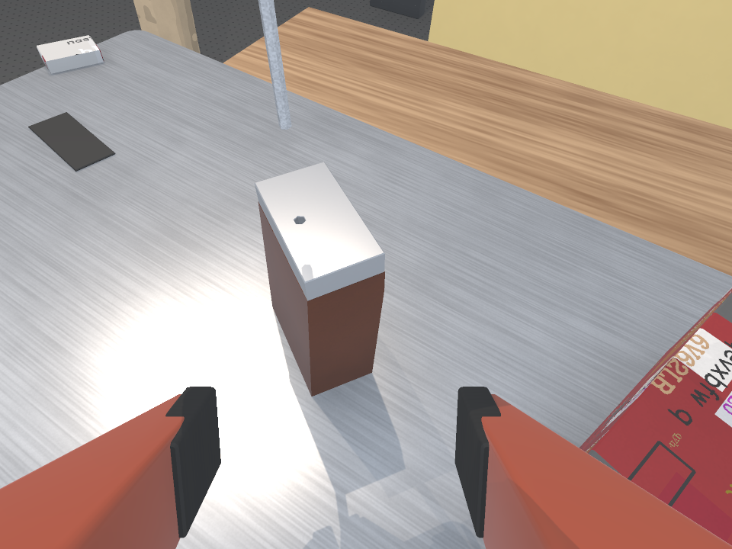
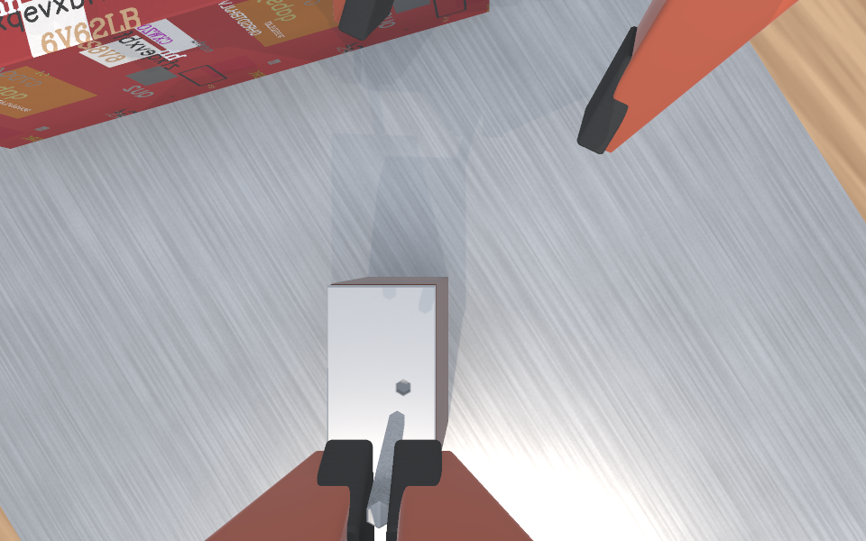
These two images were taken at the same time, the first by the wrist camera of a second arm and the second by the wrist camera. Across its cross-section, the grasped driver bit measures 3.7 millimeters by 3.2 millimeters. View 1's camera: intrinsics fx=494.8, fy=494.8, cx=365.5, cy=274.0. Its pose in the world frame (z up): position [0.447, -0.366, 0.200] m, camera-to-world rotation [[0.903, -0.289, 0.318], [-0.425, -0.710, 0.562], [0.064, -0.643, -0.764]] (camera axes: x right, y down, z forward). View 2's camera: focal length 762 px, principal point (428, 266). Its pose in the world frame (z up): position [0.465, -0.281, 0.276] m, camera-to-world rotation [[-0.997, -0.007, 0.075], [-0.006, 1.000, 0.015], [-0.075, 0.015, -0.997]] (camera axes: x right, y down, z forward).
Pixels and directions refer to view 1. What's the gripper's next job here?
It's lined up and straight, so guide it straight in.
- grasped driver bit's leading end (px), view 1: (285, 126)
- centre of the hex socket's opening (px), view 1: (299, 220)
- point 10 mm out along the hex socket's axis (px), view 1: (296, 198)
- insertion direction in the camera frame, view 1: [0.00, 0.62, 0.79]
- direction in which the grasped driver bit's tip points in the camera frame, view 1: [0.00, 0.62, 0.79]
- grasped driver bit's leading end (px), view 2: (397, 419)
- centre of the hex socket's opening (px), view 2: (403, 387)
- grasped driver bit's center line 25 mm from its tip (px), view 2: (391, 449)
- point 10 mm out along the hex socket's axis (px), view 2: (402, 394)
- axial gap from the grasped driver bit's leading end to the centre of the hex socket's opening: 0.0380 m
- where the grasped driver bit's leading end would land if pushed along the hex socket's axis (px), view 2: (403, 387)
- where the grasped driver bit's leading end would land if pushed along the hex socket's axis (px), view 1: (299, 219)
